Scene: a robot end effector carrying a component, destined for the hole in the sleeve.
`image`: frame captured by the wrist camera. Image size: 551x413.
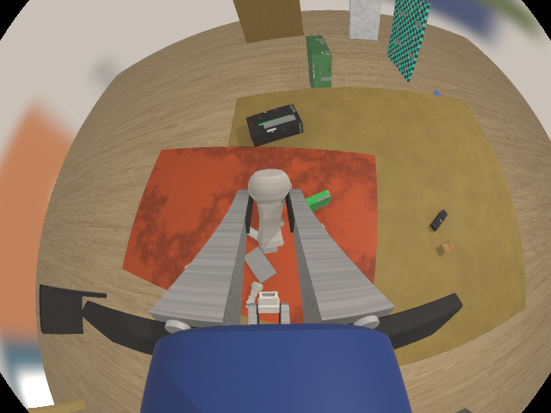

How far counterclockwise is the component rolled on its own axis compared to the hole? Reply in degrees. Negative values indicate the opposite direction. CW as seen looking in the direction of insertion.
12.5

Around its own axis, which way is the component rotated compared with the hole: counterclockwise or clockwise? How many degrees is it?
counterclockwise, 12.5°

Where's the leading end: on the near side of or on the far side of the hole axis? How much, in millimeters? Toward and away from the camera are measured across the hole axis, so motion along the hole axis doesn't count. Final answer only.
far side, 3.5 mm

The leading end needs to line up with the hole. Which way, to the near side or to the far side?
near side

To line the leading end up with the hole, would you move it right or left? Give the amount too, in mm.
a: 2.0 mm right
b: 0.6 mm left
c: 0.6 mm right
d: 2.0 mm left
d

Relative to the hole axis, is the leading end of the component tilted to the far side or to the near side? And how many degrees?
far side, 0.5°
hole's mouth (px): (268, 294)
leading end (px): (270, 251)
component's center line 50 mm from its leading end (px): (269, 180)
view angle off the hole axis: 33.7°
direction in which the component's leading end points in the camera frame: [0.00, 0.85, 0.52]
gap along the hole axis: 45.8 mm
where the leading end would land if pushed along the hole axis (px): (270, 291)
